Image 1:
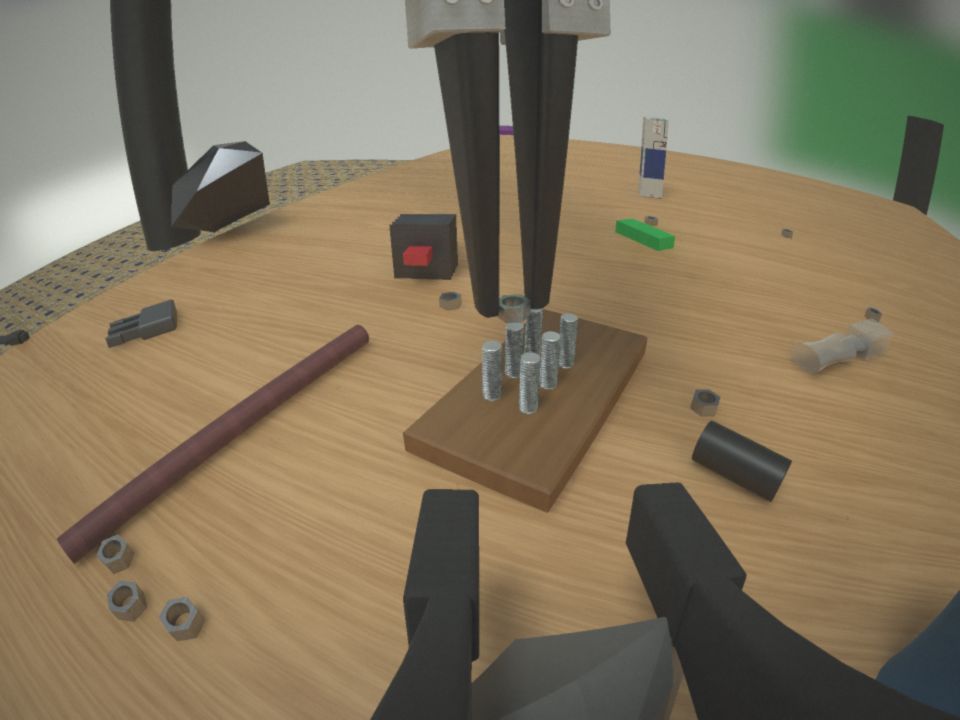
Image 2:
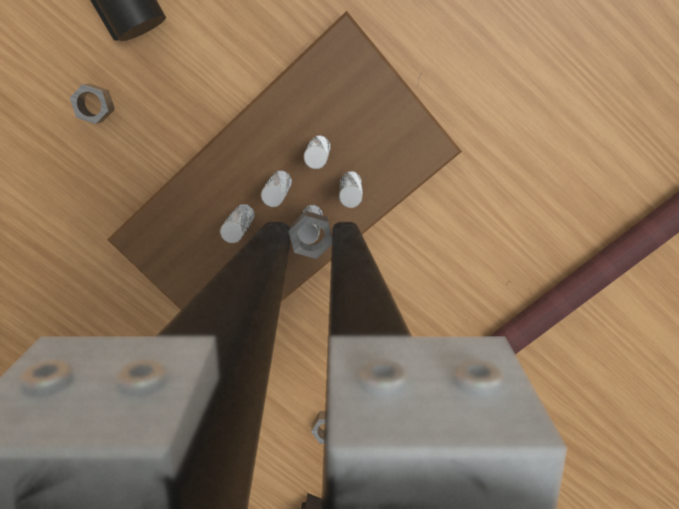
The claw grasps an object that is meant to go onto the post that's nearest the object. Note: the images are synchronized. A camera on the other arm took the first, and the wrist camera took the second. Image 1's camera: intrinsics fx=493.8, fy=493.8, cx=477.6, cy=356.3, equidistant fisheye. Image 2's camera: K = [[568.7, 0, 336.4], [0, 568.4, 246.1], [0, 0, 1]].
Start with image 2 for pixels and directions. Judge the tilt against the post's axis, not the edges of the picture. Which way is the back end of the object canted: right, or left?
It's canted right.
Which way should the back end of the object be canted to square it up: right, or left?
It should be canted left.
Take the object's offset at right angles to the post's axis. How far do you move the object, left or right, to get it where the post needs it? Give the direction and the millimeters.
1 mm left
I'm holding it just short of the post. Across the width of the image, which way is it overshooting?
To the right.
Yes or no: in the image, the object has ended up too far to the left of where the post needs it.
No
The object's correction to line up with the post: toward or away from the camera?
Away
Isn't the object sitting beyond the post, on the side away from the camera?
No
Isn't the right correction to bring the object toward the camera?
No
